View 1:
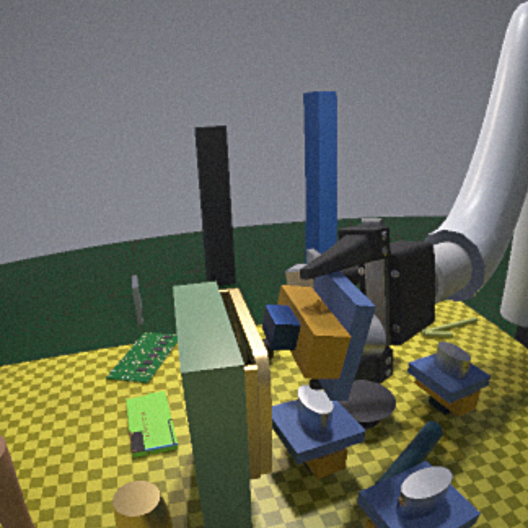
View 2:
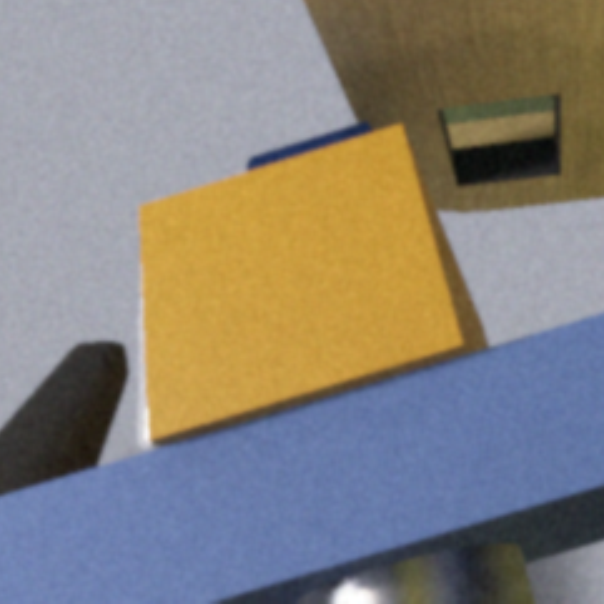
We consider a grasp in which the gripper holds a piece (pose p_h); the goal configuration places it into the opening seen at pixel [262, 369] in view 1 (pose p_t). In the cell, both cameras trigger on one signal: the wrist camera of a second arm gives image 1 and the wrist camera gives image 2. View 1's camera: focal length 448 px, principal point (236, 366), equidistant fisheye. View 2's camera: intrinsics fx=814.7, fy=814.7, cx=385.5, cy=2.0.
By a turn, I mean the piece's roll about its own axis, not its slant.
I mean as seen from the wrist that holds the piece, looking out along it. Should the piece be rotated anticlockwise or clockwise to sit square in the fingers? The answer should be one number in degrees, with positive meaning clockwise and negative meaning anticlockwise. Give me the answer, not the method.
12
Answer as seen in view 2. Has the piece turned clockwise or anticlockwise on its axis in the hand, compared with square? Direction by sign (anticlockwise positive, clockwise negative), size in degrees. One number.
12
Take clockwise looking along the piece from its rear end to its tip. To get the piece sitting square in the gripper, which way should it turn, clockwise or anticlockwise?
clockwise
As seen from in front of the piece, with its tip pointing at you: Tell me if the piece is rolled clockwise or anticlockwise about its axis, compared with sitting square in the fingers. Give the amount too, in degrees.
12° clockwise
